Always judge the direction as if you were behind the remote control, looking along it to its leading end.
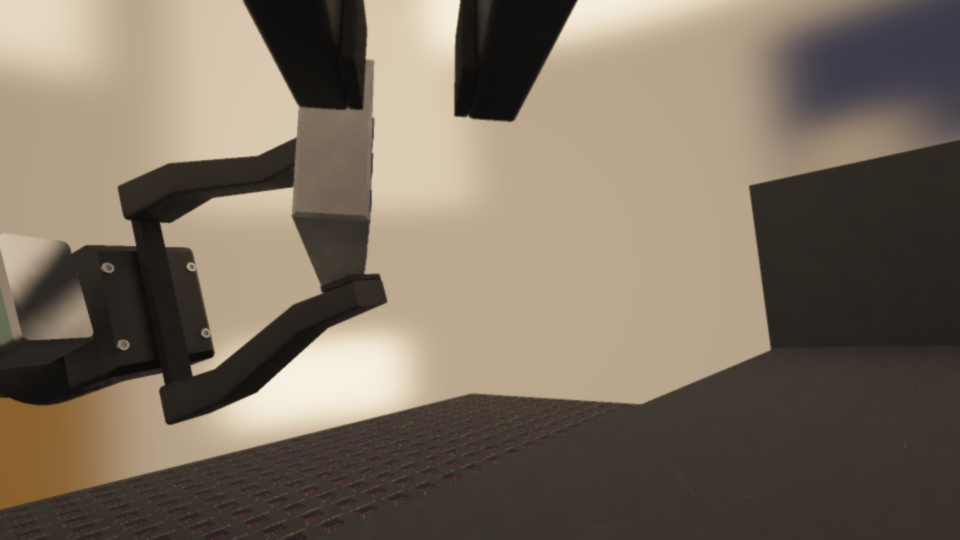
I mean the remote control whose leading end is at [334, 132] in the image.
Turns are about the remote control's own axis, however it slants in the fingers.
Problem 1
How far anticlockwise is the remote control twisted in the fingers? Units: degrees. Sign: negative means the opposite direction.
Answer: 16
